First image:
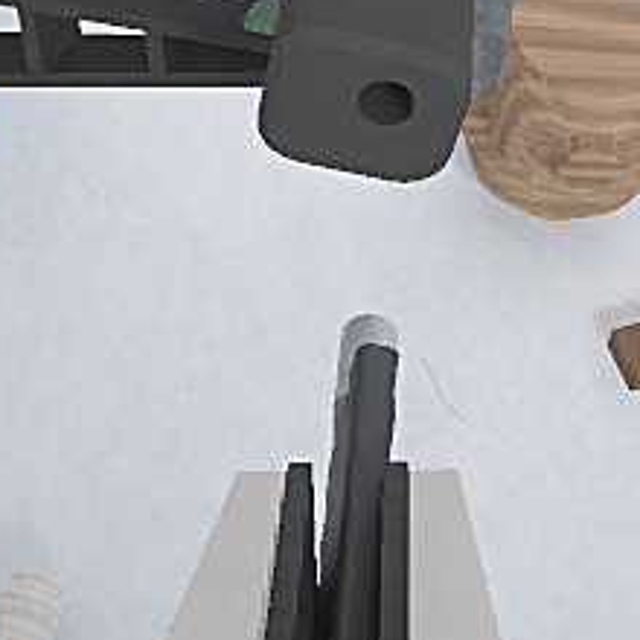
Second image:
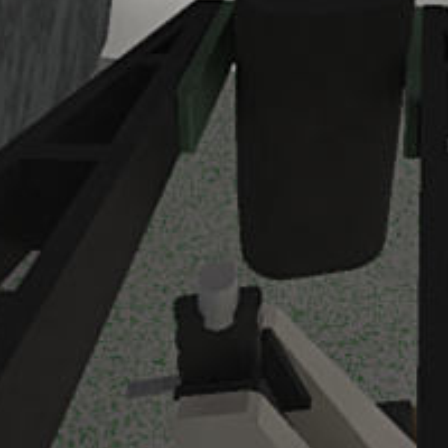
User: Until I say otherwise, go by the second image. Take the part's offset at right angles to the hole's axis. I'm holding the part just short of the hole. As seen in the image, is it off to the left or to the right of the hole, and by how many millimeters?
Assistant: To the left, 17.7 mm
